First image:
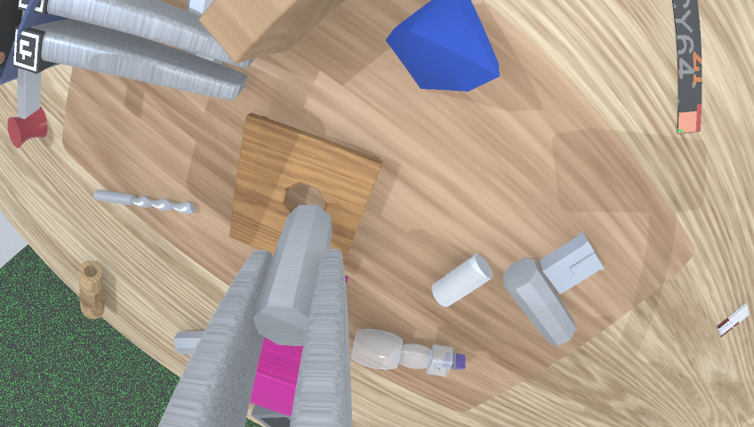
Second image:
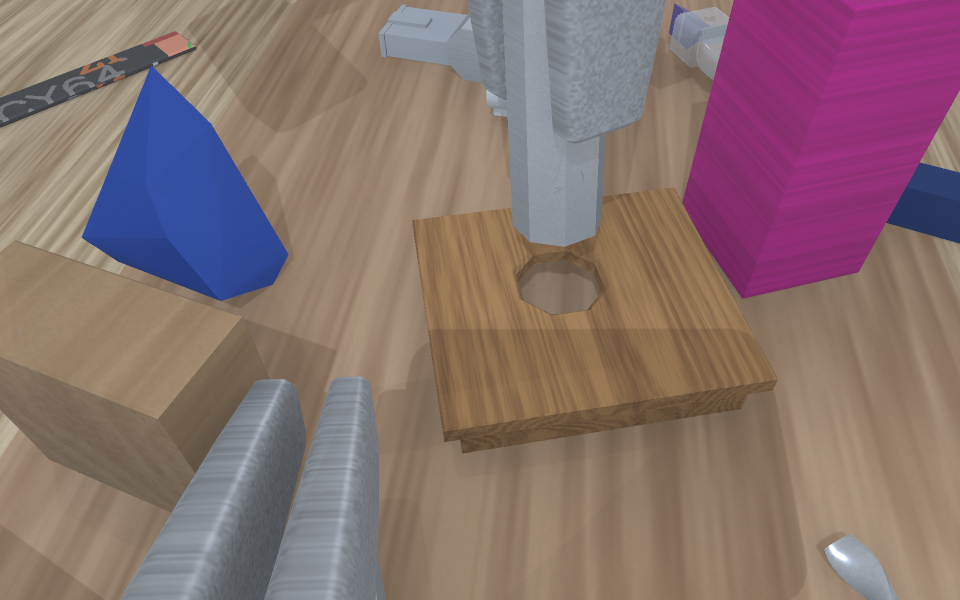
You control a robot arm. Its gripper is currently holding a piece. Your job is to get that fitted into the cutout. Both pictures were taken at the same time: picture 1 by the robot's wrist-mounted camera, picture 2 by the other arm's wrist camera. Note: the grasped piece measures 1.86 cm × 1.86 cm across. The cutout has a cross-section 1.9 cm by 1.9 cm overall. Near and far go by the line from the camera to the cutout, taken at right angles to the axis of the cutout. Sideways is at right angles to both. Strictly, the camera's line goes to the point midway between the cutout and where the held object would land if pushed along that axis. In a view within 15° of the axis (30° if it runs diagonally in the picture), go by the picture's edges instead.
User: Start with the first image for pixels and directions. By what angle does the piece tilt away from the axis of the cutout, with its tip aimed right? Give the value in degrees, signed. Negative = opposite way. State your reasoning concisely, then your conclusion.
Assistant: Tip at [310, 223]
50 mm back along its center line: [287, 312]
If it were straight, that would be at [263, 306]
The difference has a component of 24.1 px right
At about 3.18 px/mm, that's 24.1 / 3.18 = 7.6 mm
Its back end leans asin(7.6 / 50) = 9° that way, so its tip points left
So: -9
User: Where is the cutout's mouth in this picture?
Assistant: [303, 204]
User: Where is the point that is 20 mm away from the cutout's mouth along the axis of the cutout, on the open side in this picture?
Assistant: [287, 228]
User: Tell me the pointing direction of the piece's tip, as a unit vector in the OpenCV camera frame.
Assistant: [-0.02, -0.52, 0.85]
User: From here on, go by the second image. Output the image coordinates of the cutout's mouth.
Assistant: [559, 278]
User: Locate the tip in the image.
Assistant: [557, 220]
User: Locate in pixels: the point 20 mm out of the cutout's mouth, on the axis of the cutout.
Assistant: [566, 212]
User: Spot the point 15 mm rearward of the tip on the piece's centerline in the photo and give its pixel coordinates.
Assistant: [557, 161]
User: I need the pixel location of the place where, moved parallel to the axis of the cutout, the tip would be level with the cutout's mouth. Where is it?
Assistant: [554, 256]
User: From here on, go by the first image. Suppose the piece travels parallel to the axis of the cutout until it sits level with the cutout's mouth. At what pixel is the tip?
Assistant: [317, 210]
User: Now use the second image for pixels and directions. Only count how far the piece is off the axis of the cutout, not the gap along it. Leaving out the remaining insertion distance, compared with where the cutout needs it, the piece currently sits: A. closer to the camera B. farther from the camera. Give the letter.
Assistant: B
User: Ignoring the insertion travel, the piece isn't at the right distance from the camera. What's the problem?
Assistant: It's too far from the camera.
